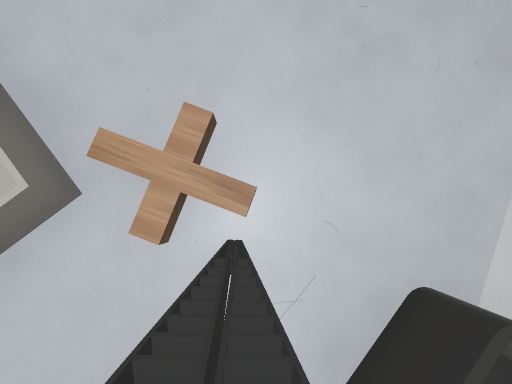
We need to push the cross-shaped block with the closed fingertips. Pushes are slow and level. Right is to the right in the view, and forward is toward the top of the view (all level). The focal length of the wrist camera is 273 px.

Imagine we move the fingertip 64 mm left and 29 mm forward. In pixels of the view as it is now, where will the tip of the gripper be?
(134, 201)

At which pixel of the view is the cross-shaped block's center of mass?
(175, 174)

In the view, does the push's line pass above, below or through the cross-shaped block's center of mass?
Below it

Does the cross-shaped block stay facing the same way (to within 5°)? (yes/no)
no

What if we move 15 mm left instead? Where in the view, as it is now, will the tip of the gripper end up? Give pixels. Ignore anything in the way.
(211, 248)

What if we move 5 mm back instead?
(234, 256)

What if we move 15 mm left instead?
(211, 248)
